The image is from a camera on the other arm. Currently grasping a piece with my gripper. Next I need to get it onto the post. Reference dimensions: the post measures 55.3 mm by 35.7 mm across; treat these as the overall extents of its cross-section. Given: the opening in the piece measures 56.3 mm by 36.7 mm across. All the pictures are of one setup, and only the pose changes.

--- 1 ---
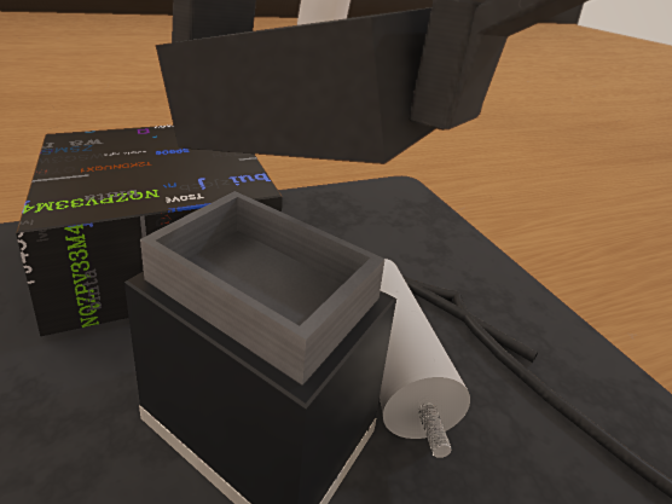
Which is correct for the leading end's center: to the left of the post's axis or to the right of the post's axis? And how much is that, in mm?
Right, 12.6 mm
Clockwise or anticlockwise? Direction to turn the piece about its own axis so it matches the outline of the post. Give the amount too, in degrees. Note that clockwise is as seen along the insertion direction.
0 deg
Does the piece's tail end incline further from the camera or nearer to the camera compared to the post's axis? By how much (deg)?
Further, 9 deg
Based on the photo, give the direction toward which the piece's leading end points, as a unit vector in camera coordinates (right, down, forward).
[0.13, 0.95, 0.28]

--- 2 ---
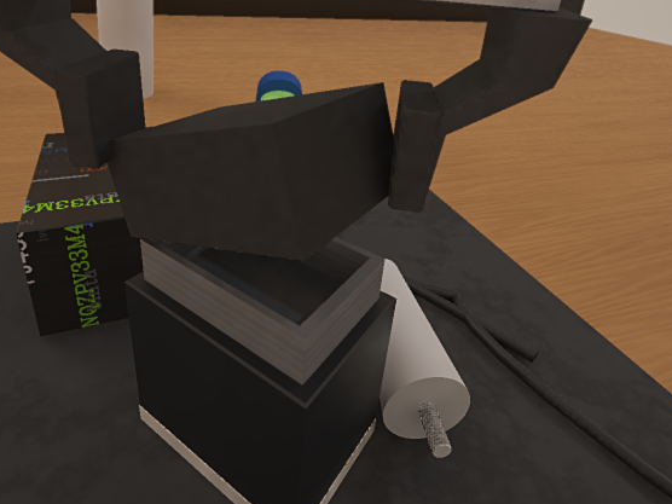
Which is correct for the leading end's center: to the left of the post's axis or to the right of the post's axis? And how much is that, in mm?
Left, 0.1 mm
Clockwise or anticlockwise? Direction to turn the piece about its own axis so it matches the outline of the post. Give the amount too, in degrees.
Anticlockwise, 1 deg
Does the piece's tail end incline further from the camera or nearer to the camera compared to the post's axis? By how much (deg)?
Further, 14 deg
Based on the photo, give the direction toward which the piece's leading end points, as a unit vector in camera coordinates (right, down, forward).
[0.21, 0.95, 0.21]

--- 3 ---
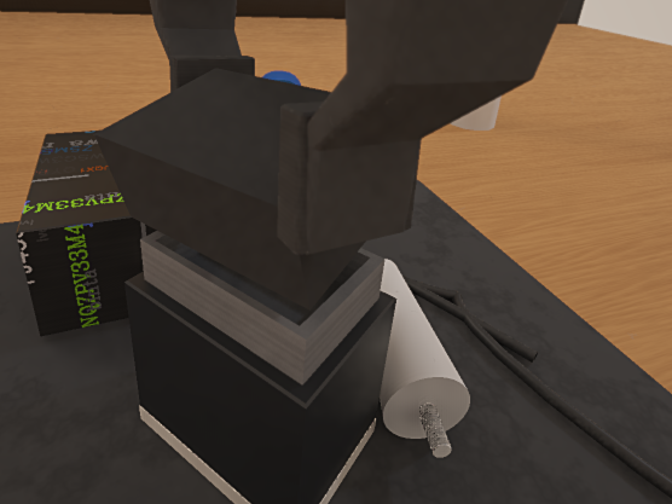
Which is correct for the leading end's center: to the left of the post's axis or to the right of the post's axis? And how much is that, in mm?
0.0 mm
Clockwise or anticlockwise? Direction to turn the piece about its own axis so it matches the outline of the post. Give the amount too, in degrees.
0 deg
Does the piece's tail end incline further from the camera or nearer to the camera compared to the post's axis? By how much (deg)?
Nearer, 8 deg
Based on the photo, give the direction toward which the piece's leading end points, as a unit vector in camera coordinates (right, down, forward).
[0.11, 0.83, 0.55]

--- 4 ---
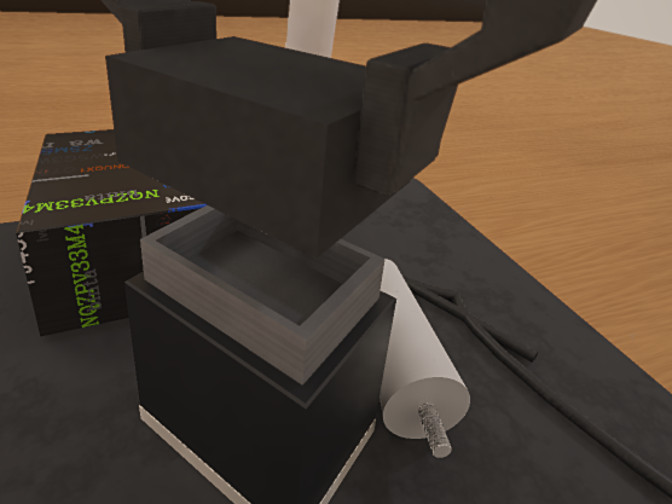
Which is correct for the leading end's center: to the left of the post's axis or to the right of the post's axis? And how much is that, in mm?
0.0 mm
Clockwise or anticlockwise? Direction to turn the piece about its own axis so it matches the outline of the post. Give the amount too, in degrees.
0 deg
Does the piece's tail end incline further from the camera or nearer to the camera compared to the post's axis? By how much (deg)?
0 deg
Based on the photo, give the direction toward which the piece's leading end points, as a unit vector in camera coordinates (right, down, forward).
[-0.07, 0.91, 0.41]

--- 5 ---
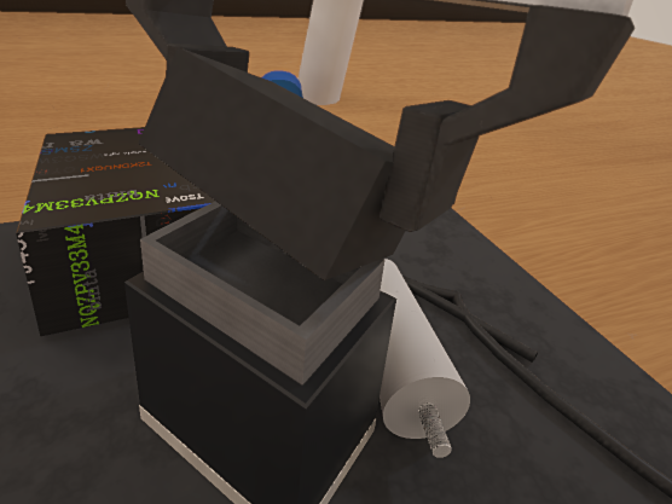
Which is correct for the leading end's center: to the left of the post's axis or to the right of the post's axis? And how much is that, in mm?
Right, 1.6 mm
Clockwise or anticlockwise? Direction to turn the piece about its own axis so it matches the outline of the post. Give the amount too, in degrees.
0 deg
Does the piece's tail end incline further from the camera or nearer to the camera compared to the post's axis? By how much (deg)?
Further, 12 deg
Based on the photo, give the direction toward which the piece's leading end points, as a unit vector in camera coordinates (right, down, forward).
[-0.43, 0.89, 0.16]

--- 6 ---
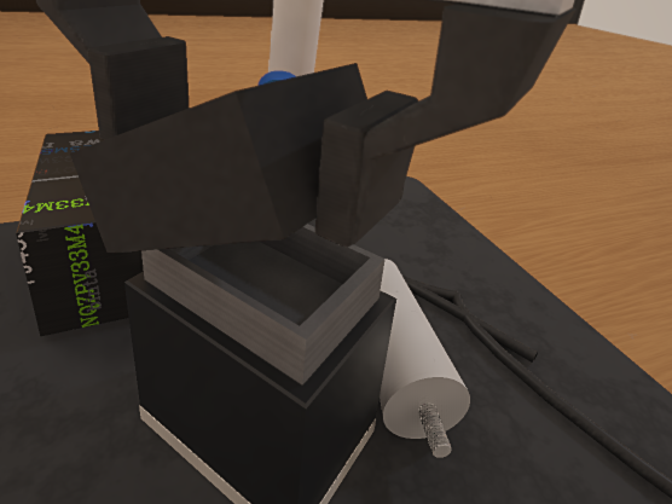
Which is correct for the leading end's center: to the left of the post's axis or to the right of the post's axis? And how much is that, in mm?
Left, 4.5 mm
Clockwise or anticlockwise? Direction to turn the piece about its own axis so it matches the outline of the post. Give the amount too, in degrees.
Clockwise, 1 deg
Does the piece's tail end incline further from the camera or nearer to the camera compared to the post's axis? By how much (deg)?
Further, 20 deg
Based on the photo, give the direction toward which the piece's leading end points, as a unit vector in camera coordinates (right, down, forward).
[0.30, 0.95, 0.12]

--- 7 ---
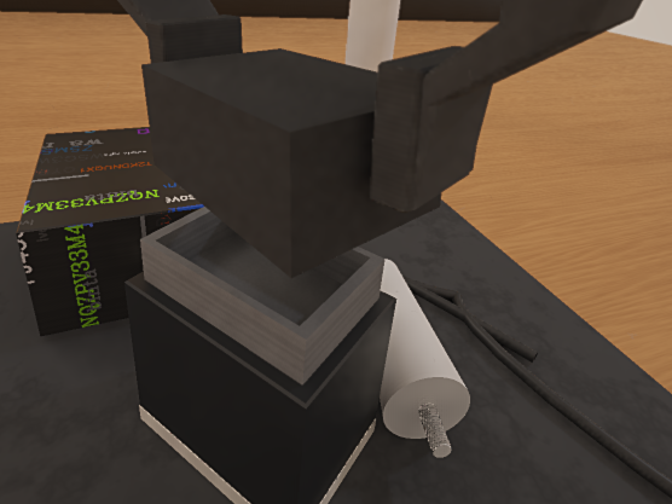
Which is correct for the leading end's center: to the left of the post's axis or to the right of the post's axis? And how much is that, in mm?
Right, 5.1 mm
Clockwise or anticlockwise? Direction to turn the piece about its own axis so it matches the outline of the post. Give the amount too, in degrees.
Anticlockwise, 16 deg
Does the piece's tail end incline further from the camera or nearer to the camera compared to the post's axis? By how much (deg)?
Further, 2 deg
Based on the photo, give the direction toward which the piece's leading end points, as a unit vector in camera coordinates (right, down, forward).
[-0.02, 0.92, 0.38]

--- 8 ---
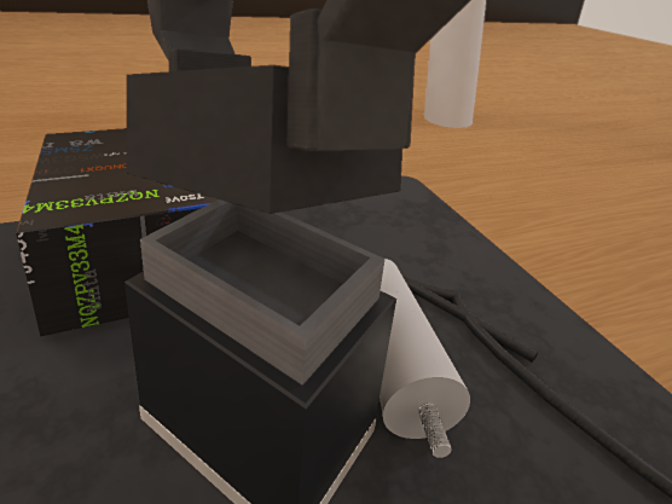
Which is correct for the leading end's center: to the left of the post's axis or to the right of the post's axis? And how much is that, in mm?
Left, 2.1 mm
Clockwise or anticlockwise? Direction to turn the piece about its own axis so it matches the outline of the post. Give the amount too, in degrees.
Anticlockwise, 11 deg
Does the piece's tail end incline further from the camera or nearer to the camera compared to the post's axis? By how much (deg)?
Further, 19 deg
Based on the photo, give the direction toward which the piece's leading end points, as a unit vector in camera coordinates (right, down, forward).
[-0.04, 0.99, 0.10]
